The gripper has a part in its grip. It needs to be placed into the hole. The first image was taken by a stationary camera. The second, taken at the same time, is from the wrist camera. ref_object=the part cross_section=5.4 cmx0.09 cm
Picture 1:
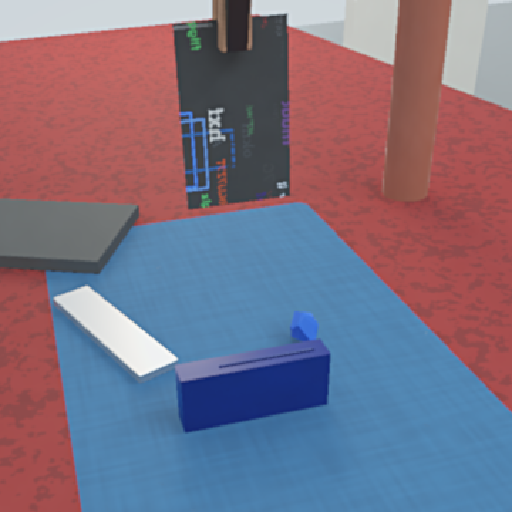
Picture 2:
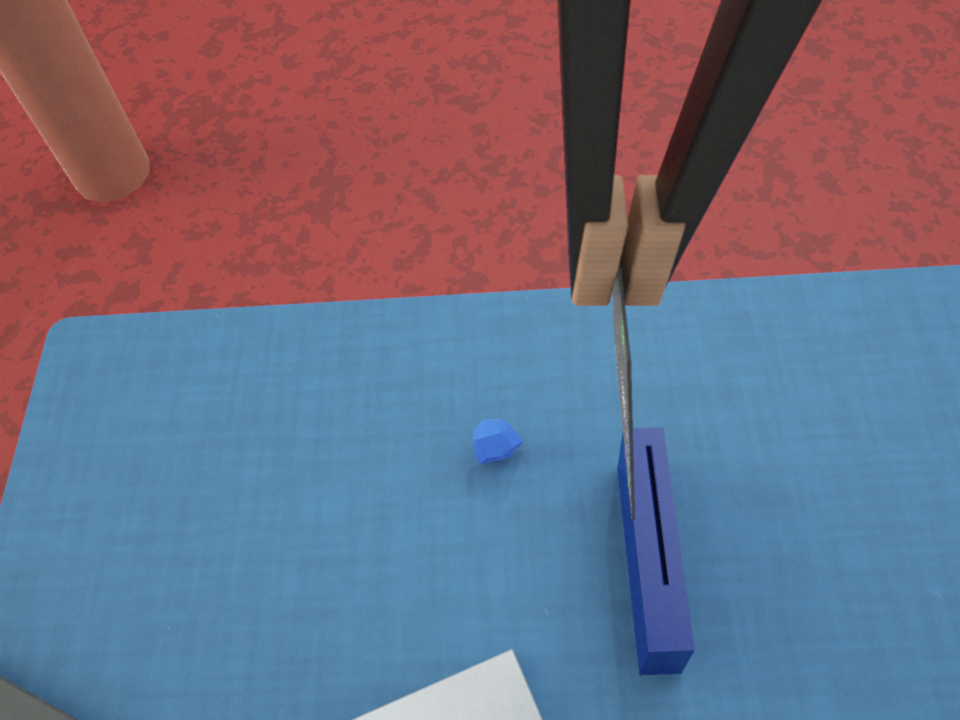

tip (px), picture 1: [239, 202]
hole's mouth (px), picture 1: [267, 358]
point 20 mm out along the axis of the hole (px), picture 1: [267, 327]
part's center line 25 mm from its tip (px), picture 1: [237, 153]
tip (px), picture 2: [624, 431]
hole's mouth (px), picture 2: [657, 511]
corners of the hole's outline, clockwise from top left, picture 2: [646, 446], [651, 446], [669, 582], [663, 582]
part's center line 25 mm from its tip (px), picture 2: [622, 389]
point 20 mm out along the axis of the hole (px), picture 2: [663, 490]
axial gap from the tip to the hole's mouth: 85.8 mm
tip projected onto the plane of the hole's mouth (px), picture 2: [608, 536]
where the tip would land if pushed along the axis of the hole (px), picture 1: [242, 342]

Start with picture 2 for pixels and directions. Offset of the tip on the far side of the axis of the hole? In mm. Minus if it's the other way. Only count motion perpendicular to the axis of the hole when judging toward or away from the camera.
-14.1

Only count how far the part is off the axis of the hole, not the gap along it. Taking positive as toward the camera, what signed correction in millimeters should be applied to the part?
-14.1 mm

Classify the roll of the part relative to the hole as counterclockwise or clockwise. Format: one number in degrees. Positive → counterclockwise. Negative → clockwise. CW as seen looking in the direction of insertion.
-1

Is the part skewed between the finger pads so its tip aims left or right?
right

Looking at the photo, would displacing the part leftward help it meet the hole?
No

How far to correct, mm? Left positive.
-15.7 mm

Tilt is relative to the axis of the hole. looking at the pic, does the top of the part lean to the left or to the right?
left

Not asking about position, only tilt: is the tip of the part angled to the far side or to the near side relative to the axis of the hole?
far side

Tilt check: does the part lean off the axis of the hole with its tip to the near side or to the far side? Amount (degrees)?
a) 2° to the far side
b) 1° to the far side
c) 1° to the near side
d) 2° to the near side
a

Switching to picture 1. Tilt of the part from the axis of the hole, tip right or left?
right
